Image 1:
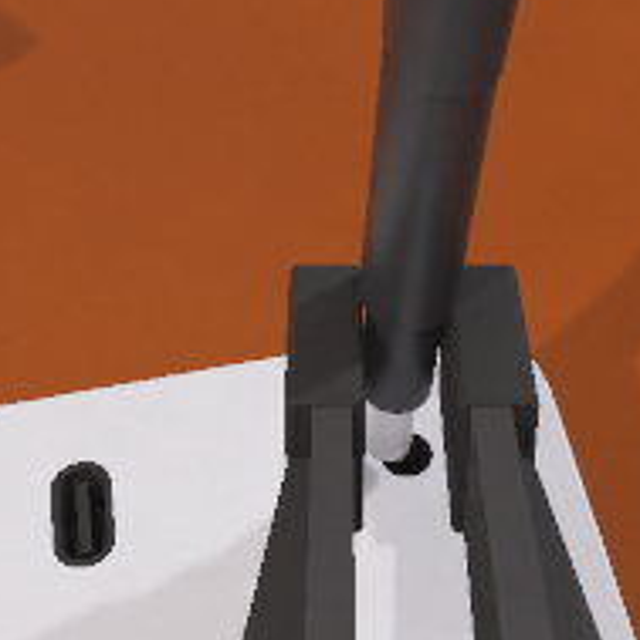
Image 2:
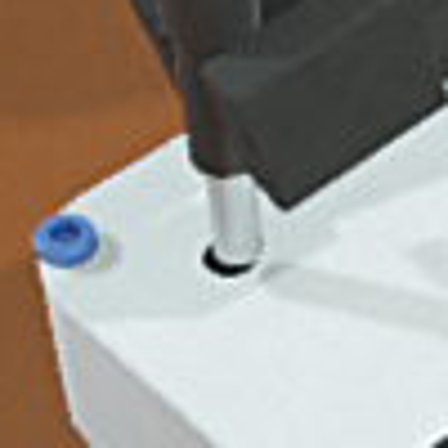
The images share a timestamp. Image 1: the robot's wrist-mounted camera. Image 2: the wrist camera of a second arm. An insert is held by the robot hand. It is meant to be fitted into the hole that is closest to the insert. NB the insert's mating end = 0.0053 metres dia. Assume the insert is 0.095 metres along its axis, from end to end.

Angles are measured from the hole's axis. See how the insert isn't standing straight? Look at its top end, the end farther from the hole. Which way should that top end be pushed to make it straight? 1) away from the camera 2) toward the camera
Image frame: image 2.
2

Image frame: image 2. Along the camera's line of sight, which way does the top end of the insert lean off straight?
Away from the camera

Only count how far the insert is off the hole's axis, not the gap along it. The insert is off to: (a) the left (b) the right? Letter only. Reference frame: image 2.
b

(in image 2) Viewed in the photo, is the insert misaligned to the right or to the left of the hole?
Right

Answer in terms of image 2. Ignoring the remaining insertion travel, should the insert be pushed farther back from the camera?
Yes.
